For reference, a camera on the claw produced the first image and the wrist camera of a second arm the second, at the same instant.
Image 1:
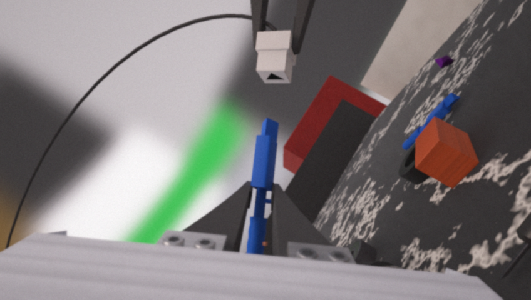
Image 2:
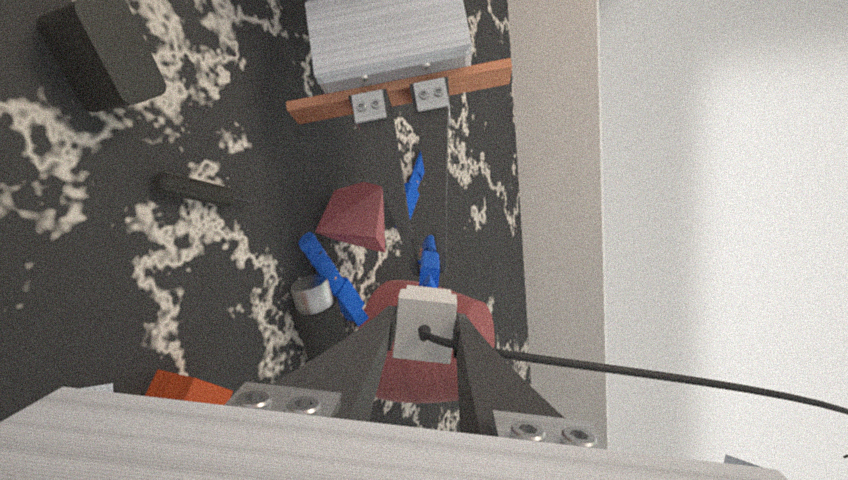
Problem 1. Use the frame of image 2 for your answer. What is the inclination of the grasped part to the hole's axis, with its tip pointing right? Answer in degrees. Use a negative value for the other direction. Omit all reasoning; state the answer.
1.5
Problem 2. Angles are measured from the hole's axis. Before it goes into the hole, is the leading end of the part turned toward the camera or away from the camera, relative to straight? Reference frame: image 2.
away
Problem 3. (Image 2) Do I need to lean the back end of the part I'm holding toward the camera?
No.
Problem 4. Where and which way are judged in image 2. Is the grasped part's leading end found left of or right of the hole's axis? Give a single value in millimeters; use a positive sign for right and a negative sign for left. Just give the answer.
0
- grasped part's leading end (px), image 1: (269, 120)
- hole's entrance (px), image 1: (274, 77)
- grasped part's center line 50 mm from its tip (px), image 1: (260, 206)
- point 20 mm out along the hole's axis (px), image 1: (270, 109)
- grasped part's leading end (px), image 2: (428, 293)
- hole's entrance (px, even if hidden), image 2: (426, 310)
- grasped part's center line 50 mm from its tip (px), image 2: (429, 262)
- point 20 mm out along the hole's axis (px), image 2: (428, 297)
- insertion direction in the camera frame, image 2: [-0.04, 0.14, -0.99]
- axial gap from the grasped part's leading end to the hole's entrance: 27 mm
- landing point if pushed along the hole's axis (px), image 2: (426, 310)
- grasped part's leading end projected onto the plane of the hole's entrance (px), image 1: (274, 77)
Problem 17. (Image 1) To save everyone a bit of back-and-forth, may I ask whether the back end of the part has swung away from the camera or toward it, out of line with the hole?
Toward
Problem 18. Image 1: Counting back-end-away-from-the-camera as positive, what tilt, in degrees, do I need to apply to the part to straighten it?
5.3 degrees
